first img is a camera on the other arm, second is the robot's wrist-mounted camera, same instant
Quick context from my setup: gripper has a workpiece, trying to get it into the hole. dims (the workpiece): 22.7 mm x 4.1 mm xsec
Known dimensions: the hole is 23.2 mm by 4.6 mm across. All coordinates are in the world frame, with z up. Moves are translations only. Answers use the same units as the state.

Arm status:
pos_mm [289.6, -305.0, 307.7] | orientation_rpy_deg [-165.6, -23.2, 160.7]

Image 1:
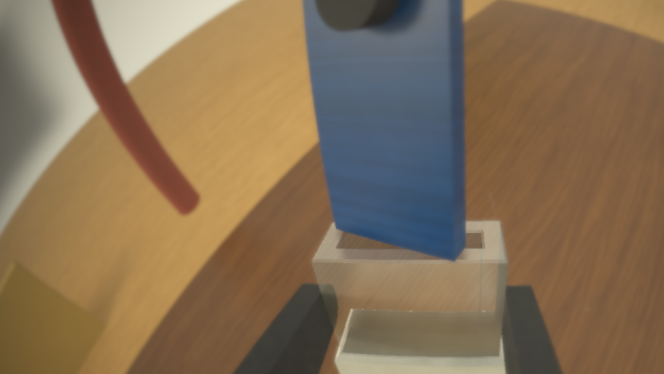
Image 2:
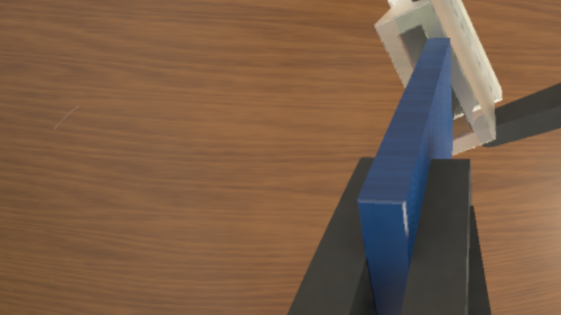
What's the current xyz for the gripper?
[289.6, -305.0, 307.7]

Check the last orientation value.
[-165.6, -23.2, 160.7]
